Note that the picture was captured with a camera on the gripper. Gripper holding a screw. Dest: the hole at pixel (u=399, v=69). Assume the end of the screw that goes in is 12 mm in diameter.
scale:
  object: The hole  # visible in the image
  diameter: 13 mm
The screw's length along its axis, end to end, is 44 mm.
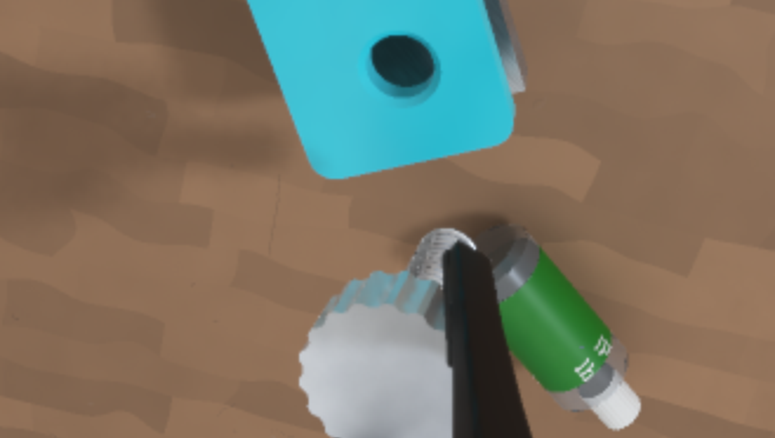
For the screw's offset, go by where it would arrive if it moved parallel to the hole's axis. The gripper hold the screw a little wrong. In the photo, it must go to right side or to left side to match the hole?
Left side
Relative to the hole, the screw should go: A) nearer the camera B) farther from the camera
A
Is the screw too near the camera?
No
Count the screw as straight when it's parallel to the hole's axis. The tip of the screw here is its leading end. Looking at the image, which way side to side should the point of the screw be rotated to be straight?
Left
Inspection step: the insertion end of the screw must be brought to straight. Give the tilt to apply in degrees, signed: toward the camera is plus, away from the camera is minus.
3°
